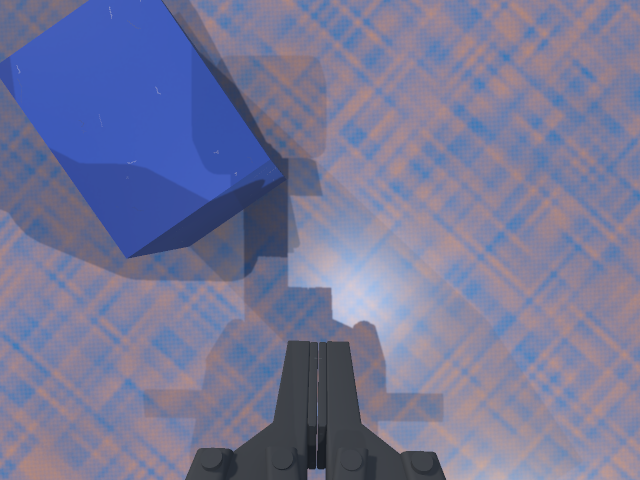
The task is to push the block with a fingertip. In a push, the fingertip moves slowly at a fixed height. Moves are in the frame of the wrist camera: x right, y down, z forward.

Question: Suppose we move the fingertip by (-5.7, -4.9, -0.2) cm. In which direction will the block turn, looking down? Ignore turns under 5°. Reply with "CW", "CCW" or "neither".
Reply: CW
